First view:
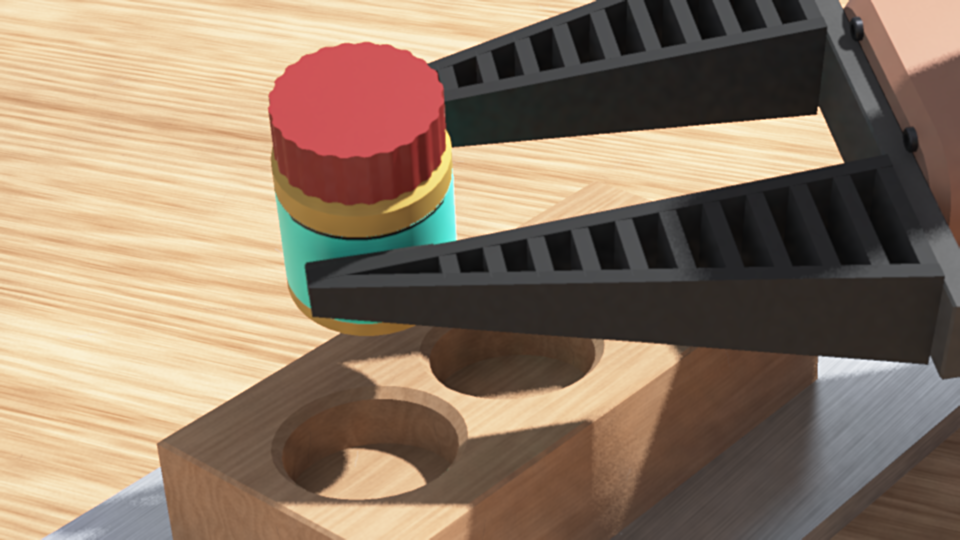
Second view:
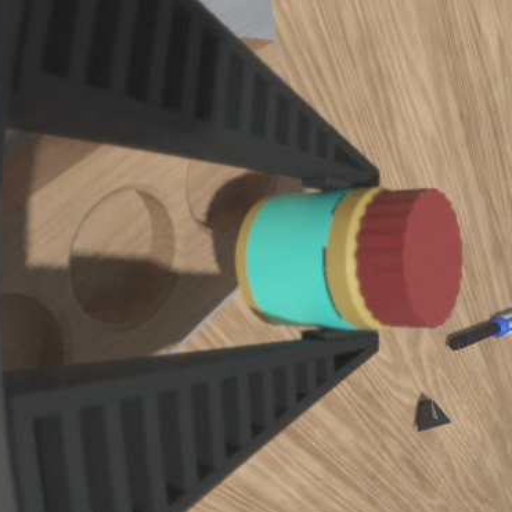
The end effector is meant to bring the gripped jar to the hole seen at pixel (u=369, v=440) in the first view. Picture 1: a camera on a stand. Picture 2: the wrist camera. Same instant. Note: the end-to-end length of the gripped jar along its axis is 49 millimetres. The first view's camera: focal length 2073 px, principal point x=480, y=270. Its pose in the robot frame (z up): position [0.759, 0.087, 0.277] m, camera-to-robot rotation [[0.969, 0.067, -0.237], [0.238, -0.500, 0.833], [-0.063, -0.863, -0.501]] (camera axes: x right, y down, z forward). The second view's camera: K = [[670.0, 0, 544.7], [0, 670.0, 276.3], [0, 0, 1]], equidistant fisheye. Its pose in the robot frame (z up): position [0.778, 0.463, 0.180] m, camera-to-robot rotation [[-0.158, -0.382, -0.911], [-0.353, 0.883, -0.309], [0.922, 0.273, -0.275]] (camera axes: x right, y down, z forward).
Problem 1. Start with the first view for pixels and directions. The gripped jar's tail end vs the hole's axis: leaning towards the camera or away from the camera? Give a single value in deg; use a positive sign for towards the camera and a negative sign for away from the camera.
16
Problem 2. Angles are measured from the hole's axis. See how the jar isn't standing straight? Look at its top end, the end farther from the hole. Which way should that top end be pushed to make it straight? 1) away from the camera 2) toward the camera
1
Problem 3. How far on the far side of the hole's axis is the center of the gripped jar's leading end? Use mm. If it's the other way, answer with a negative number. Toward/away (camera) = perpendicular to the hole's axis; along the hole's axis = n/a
19.6
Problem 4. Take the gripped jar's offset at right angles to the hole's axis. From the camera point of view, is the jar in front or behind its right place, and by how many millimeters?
Behind, 19.6 mm
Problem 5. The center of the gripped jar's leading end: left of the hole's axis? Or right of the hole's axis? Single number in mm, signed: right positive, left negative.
4.1
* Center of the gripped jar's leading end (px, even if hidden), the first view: x=373, y=279
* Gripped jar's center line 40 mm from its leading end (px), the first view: x=359, y=133
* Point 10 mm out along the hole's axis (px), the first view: x=365, y=399
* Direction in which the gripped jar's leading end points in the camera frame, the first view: [0.03, 0.70, 0.72]
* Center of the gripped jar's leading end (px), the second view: x=272, y=260
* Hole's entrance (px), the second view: x=236, y=173
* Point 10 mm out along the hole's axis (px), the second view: x=260, y=180
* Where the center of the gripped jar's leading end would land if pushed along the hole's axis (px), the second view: x=209, y=237
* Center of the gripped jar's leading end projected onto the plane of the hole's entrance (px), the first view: x=383, y=385
